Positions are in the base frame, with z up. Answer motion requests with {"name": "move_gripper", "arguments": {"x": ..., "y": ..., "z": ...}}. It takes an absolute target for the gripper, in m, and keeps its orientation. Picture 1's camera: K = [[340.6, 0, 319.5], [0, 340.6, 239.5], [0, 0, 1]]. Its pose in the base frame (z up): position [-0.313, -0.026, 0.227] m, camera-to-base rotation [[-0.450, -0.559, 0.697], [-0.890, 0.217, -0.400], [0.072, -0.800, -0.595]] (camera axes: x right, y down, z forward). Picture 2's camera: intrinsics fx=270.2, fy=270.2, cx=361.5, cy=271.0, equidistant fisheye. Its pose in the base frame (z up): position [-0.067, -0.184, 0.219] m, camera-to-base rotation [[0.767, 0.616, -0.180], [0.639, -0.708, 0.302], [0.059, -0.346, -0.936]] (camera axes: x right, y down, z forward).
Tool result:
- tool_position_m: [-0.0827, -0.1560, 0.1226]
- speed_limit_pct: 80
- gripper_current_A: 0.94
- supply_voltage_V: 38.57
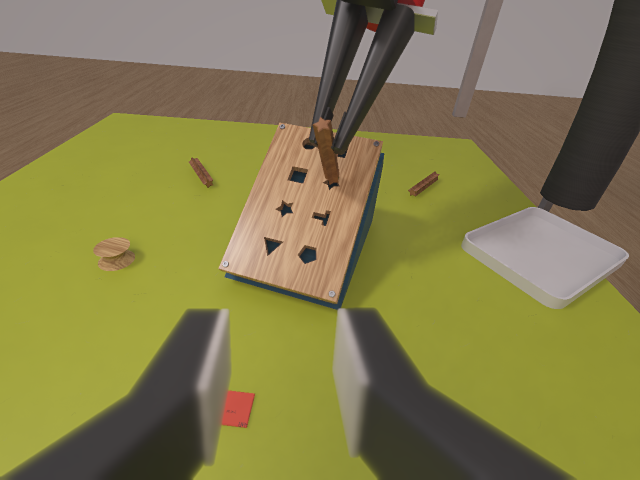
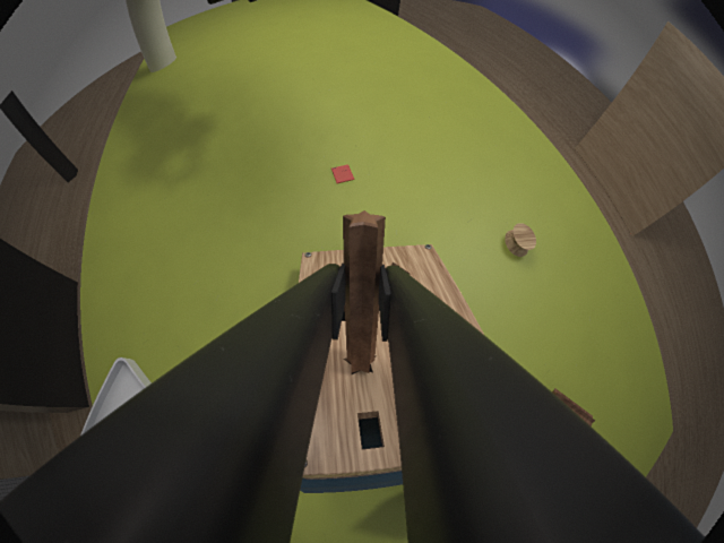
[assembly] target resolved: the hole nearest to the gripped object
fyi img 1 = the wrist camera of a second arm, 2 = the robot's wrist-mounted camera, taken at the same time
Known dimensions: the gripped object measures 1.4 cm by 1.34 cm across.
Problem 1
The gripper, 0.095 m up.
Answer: {"name": "move_gripper", "arguments": {"x": -0.0827, "y": -0.1560, "z": 0.2176}}
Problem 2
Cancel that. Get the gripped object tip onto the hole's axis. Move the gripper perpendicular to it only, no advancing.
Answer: {"name": "move_gripper", "arguments": {"x": -0.0840, "y": -0.1543, "z": 0.1212}}
